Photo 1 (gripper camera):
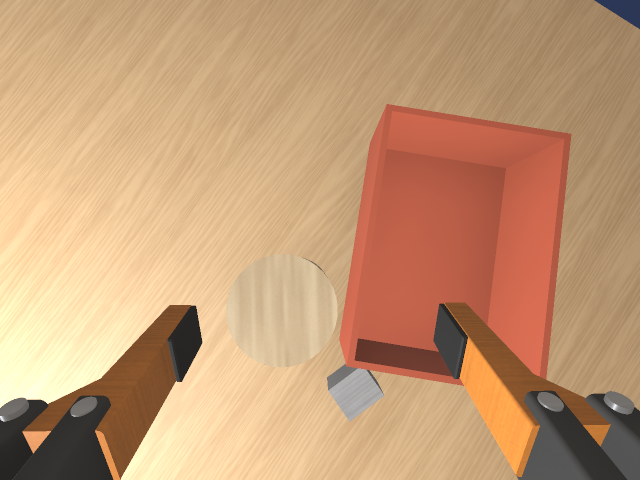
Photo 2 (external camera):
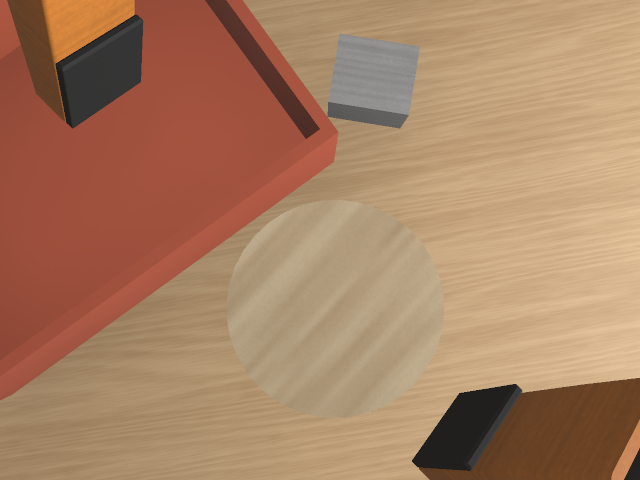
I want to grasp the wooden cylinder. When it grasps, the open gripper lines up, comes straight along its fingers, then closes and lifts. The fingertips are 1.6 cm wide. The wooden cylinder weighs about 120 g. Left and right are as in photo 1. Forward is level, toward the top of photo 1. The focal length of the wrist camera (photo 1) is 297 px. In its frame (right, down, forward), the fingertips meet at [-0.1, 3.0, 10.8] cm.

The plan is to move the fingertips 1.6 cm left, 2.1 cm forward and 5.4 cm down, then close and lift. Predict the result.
It's held firmly, and lifts cleanly.

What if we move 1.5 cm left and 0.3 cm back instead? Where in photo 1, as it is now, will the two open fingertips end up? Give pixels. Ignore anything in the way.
[156, 332] and [394, 330]

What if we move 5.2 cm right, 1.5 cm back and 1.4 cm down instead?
[339, 353] and [548, 351]

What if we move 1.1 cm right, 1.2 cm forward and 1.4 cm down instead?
[241, 287] and [448, 285]

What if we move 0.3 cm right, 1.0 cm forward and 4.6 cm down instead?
[241, 286] and [407, 285]

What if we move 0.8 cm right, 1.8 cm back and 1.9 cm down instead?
[235, 357] and [439, 355]

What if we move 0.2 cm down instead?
[202, 323] and [433, 321]
